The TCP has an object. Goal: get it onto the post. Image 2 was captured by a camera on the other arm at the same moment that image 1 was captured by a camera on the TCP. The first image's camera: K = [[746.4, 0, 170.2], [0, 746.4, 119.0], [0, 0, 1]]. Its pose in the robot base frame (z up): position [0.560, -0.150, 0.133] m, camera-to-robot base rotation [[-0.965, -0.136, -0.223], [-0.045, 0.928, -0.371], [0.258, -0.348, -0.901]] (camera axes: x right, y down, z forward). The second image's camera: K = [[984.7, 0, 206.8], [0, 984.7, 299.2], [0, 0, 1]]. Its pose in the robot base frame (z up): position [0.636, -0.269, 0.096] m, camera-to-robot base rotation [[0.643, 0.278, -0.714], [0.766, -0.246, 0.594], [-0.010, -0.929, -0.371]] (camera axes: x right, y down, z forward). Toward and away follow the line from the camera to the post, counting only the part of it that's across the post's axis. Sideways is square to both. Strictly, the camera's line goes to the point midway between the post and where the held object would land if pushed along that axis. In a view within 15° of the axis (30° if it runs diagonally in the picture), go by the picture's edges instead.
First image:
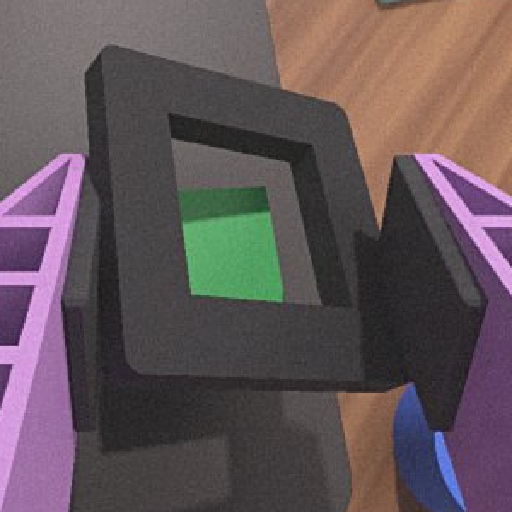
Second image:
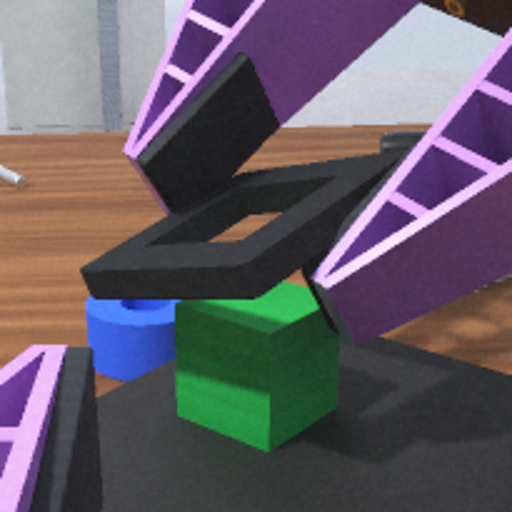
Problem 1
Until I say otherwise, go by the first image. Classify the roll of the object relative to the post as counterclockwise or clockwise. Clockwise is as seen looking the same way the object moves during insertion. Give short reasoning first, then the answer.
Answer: Across its leading end, its midline runs from (213, 96) to (263, 391)
Matched to the post, that would run from (201, 94) to (277, 390)
So it's rolled about 6° clockwise
Answer: Clockwise
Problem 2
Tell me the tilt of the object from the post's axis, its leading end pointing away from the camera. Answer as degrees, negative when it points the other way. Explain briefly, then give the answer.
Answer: If it were straight, the object would be seen about 24° from end-on
It's seen about 44° from end-on
Its tail end leans 44 - 24 = 20° away from the camera, so its leading end points toward the camera
Answer: -20
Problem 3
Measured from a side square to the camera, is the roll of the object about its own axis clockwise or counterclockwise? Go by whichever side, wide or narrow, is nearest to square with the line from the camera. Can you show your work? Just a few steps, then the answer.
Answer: Across its leading end, its midline runs from (213, 96) to (263, 391)
Square to the camera, that would run from (144, 101) to (333, 362)
So it's rolled about 35° clockwise
Answer: Clockwise
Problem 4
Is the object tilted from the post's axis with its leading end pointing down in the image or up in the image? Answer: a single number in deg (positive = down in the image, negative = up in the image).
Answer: 3
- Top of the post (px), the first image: (211, 257)
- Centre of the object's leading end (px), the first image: (235, 227)
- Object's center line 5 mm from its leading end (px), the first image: (259, 210)
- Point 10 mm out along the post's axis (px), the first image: (237, 242)
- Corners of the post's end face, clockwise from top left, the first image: (135, 193), (265, 186), (288, 323), (151, 338)
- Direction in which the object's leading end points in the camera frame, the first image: [-0.50, 0.51, 0.70]
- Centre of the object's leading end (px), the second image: (251, 241)
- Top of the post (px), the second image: (258, 300)
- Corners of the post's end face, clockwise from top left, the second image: (174, 303), (248, 271), (341, 296), (270, 333)
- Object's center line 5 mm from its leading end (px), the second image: (240, 211)
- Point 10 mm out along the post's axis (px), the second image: (259, 240)
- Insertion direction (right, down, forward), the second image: [0.01, 0.93, 0.37]
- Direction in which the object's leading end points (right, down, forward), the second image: [0.35, 0.88, 0.31]
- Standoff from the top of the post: 10.3 mm
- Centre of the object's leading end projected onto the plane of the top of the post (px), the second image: (251, 303)
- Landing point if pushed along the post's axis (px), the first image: (209, 244)
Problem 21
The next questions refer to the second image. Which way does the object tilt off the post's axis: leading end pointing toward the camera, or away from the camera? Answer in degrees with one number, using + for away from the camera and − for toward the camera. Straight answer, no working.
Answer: -2
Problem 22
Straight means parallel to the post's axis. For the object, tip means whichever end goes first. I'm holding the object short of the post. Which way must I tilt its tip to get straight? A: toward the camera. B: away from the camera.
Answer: B
